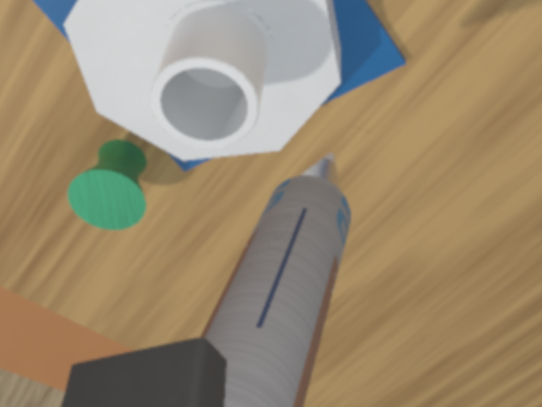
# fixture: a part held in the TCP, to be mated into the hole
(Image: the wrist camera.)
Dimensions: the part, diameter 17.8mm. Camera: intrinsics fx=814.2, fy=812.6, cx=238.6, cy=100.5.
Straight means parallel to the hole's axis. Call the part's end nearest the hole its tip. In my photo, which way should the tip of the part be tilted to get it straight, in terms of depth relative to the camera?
Toward the camera
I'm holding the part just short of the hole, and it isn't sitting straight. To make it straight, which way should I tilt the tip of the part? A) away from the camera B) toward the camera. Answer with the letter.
B
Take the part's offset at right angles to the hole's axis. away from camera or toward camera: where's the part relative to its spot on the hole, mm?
away from camera, 6.1 mm
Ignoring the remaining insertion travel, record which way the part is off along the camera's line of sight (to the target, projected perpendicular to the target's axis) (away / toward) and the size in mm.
Away, 6.1 mm
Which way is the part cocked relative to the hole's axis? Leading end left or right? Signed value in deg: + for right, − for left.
9
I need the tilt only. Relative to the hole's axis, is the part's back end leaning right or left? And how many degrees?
9° left
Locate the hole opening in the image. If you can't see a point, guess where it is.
(204,105)
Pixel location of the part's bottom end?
(330,156)
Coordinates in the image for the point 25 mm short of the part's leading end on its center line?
(315,196)
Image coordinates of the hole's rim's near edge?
(207,68)
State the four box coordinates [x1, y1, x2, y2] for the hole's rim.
[160, 68, 248, 140]
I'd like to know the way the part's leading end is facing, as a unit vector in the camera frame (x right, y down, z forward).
[0.24, -0.29, 0.93]
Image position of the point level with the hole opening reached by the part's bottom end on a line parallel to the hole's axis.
(331,143)
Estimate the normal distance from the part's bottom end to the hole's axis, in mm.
33.8
